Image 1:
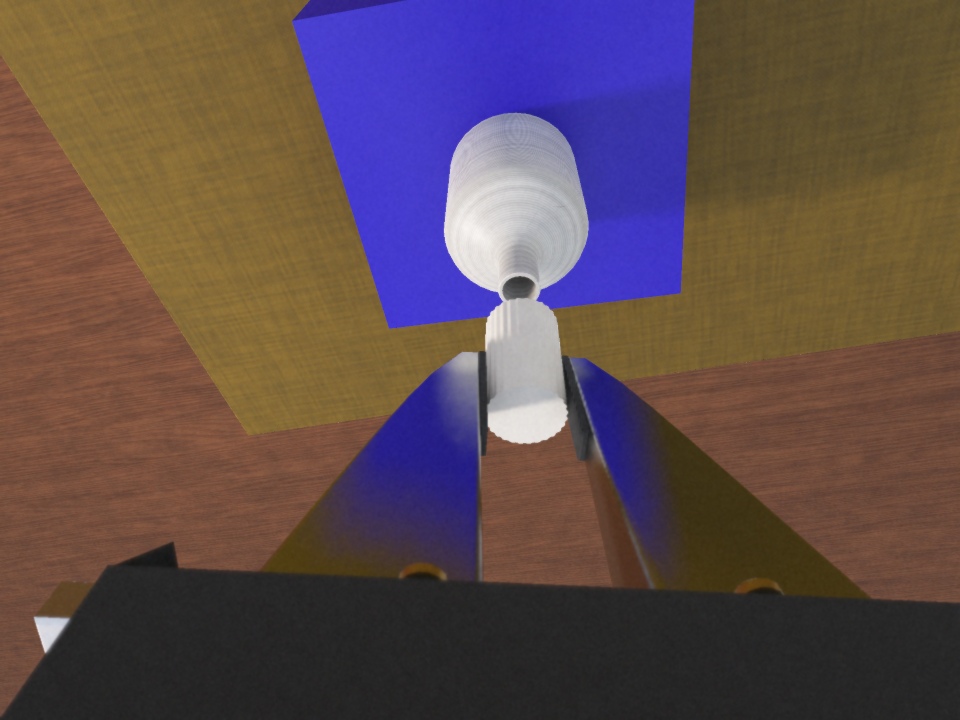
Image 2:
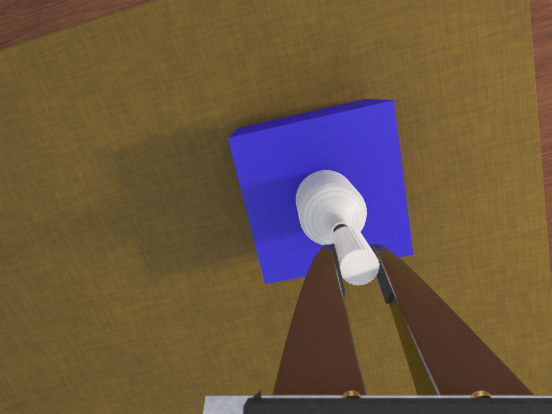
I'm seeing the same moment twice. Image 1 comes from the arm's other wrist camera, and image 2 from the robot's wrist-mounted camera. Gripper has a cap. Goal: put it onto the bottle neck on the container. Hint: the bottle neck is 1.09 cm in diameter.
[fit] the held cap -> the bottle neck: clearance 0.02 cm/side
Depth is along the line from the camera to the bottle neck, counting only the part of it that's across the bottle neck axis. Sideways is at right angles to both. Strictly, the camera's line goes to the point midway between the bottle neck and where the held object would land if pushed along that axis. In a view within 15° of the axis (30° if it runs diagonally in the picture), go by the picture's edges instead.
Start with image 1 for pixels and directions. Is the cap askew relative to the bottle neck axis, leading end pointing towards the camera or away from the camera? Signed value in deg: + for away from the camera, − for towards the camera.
0
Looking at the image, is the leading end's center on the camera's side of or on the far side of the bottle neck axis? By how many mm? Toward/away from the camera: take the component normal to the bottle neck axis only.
0 mm
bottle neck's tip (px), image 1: (519, 290)
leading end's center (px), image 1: (521, 327)
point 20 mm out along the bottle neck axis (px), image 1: (522, 339)
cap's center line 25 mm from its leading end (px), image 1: (525, 399)
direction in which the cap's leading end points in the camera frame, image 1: [0.02, -0.65, 0.76]
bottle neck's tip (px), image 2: (341, 231)
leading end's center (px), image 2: (346, 242)
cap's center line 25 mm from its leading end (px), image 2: (357, 262)
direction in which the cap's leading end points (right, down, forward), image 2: [-0.01, -0.29, 0.96]
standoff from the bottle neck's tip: 15 mm
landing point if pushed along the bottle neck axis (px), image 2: (341, 231)
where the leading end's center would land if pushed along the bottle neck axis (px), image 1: (519, 290)
